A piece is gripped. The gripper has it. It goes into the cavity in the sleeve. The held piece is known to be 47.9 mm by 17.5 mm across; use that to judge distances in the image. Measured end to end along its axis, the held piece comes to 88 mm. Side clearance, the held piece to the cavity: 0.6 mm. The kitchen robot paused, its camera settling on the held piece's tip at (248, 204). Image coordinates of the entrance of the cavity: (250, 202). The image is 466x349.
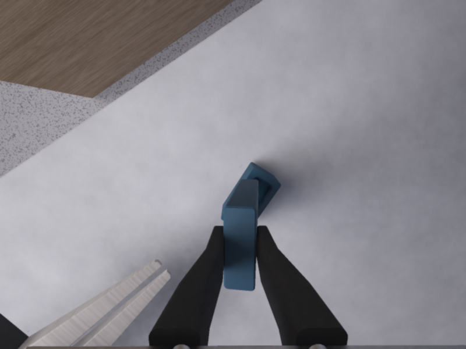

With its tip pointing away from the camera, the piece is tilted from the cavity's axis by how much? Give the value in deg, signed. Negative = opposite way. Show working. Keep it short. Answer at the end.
Tip at (248, 204)
50 mm back along its center line: (244, 223)
If it were straight, that would be at (253, 229)
The difference has a component of 7.2 px toward the camera
At about 1.29 px/mm, that's 7.2 / 1.29 = 5.6 mm
Its rear end leans asin(5.6 / 50) = 6° that way, so its tip points away from the camera
Answer: 6
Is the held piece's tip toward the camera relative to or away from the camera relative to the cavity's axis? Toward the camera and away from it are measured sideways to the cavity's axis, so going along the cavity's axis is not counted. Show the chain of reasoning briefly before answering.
Tip at (248, 204), cavity at (250, 202)
Gap along the axis ≈ 10.1 mm
Pushed straight in, it lands at (247, 200)
Its miss has a component of 2.1 px toward the camera
Scale that way ≈ 0.95 px/mm
Offset = 2.1 / 0.95 = 2.2 mm
Answer: Toward
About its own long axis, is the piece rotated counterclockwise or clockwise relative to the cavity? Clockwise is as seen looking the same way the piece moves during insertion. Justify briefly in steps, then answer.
Across its tip, its midline runs from (240, 203) to (257, 204)
Matched to the cavity, that would run from (241, 199) to (255, 208)
So it's rolled about 32° counterclockwise
Answer: Counterclockwise
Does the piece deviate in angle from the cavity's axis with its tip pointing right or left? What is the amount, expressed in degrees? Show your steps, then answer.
Tip at (248, 204)
50 mm back along its center line: (244, 223)
If it were straight, that would be at (253, 229)
The difference has a component of 7.5 px left
At about 1.41 px/mm, that's 7.5 / 1.41 = 5.3 mm
Its rear end leans asin(5.3 / 50) = 6° that way, so its tip points right
Answer: 6° right
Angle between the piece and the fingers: 9°
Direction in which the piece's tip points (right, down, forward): [0.13, -0.13, 0.98]
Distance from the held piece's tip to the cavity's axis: 3.0 mm
